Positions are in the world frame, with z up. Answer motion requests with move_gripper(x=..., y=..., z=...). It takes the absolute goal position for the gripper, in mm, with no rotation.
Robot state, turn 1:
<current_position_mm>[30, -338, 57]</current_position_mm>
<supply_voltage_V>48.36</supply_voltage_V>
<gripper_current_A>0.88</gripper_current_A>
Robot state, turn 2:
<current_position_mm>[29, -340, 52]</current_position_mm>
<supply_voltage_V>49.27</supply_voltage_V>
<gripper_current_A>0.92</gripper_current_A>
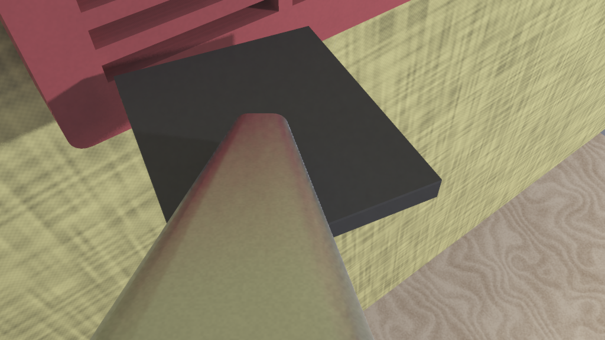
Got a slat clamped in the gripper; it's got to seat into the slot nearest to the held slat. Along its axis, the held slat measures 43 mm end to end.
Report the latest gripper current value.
0.92 A
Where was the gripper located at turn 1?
[30, -338, 57]
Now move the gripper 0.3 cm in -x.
move_gripper(x=26, y=-340, z=52)
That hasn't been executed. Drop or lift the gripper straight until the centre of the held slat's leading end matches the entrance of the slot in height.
move_gripper(x=29, y=-340, z=45)
